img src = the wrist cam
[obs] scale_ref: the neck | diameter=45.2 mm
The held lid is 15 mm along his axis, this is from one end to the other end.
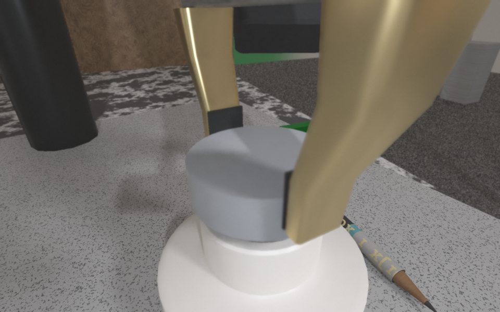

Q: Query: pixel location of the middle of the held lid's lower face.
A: (260, 190)

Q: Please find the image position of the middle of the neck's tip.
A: (261, 204)

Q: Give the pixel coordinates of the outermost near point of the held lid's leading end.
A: (260, 242)

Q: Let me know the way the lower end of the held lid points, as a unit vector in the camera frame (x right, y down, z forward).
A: [0.02, 0.88, 0.48]

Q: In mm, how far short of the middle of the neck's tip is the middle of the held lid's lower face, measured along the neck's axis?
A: 6.3 mm

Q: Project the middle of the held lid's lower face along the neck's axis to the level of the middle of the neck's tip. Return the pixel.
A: (260, 204)

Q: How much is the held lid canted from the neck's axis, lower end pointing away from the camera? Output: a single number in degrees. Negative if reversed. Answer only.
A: 0
